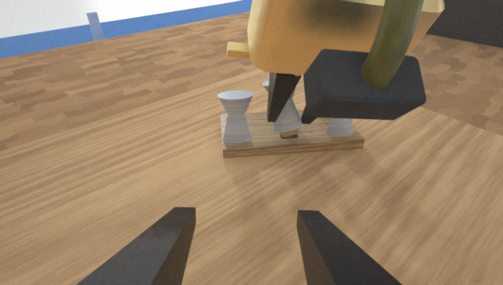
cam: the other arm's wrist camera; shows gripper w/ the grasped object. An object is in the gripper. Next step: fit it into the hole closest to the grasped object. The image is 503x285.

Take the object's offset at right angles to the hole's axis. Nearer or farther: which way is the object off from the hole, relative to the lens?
Nearer
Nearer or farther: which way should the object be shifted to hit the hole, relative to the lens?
Farther
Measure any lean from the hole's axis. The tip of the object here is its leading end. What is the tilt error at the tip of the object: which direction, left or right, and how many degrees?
Right, 12.3°
